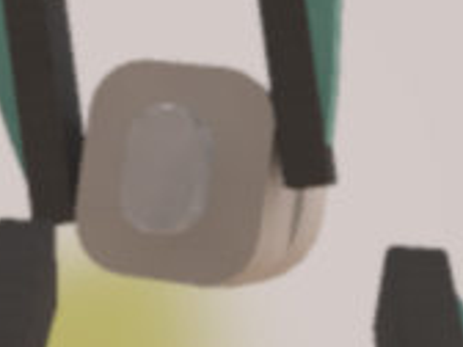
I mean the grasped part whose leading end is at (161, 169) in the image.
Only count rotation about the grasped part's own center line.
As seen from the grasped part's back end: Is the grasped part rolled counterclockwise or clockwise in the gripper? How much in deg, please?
15 degrees counterclockwise
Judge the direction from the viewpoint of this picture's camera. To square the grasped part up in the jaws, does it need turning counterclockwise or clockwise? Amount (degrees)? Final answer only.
15 degrees counterclockwise
